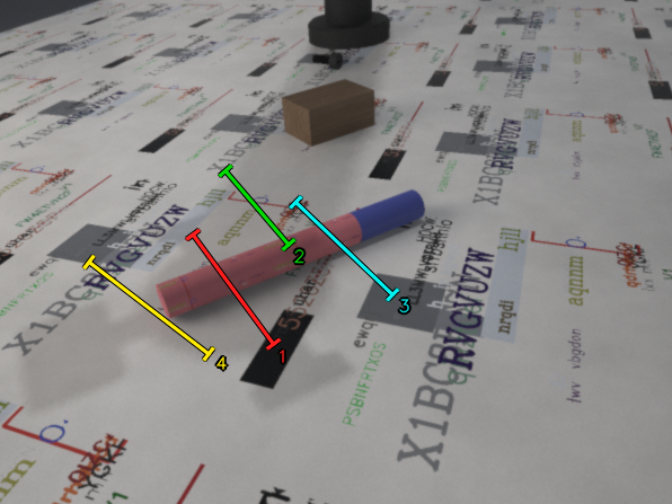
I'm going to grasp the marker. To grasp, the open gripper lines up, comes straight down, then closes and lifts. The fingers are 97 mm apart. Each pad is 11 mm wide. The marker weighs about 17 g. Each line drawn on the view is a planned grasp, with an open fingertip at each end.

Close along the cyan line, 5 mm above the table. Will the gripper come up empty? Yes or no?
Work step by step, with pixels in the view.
Open fingertips: [295, 202] and [392, 294]
Way in: clear.
The fingers overlap it by 11 mm from their tips.
Width at the pads: 15 mm
Once gripped, the pads press on it head-on.
Weight: about 17 g
Center of mass: [302, 247], 19 mm horizontally from the middle of where it's gripped
The pads can hold that.
Answer: No
